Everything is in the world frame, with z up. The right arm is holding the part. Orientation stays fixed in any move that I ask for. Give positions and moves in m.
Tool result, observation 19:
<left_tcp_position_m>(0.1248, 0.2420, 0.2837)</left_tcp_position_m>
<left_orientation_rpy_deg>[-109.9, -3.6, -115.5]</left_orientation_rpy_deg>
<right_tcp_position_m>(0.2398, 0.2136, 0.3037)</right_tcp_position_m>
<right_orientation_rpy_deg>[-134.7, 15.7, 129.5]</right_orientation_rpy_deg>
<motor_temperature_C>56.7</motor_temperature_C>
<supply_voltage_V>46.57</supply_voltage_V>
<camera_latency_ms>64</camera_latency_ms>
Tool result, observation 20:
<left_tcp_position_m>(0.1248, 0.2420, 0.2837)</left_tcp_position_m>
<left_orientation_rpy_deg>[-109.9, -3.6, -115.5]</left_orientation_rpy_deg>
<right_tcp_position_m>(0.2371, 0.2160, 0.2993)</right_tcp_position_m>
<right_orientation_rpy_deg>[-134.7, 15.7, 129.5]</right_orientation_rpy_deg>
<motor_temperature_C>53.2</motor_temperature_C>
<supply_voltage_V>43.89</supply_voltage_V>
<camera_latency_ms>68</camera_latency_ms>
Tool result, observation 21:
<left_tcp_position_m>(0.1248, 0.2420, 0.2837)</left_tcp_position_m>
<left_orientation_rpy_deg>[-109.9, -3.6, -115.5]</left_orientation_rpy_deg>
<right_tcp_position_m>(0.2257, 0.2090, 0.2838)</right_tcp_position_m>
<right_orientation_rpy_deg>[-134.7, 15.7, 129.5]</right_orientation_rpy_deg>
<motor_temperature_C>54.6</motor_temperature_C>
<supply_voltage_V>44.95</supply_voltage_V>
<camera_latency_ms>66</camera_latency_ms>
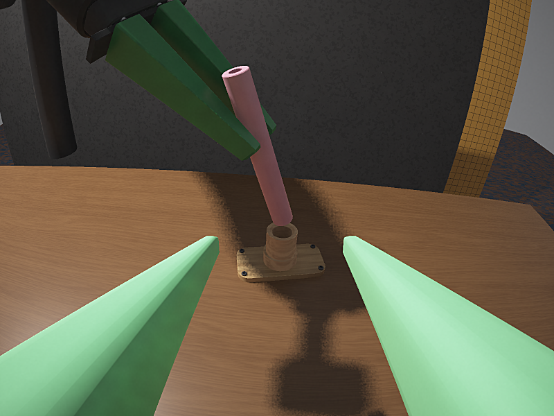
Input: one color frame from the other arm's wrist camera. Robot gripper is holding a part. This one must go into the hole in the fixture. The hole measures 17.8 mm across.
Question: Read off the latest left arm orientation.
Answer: [-109.9, -3.6, -115.5]
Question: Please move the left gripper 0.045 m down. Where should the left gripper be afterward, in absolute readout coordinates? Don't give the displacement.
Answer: (0.1248, 0.2420, 0.2387)
